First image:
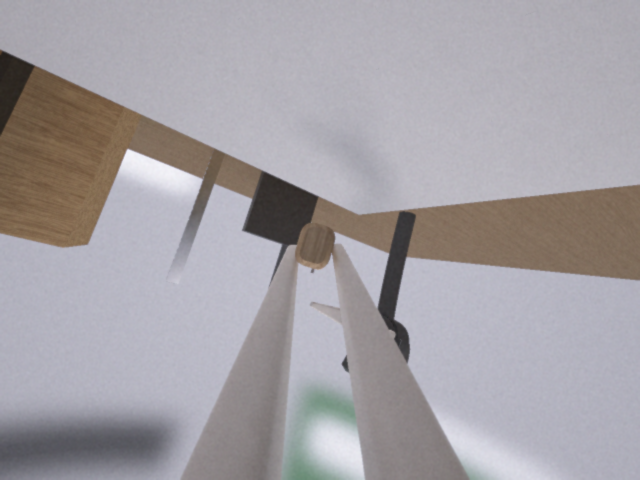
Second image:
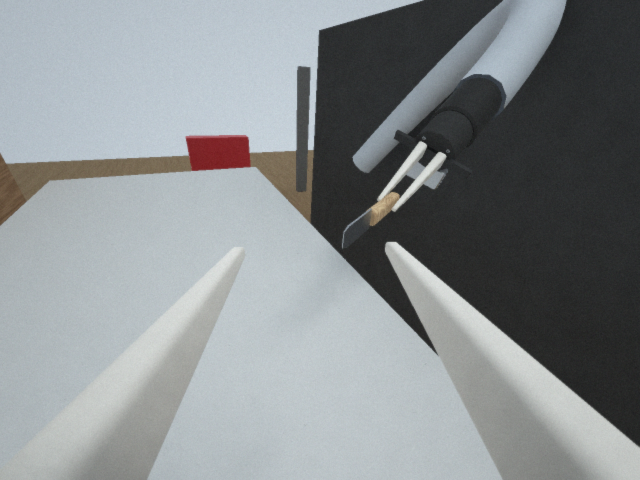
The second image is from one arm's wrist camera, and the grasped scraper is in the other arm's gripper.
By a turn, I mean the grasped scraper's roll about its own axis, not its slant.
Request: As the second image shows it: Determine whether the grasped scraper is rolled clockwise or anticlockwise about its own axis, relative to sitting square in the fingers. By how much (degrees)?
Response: anticlockwise, 18°

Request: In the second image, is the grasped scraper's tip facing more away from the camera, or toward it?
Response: toward

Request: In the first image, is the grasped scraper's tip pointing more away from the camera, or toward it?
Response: away

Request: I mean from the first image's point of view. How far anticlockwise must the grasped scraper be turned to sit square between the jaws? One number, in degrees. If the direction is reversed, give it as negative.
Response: 18

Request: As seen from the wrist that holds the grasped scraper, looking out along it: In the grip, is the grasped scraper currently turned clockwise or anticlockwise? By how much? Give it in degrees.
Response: clockwise, 18°
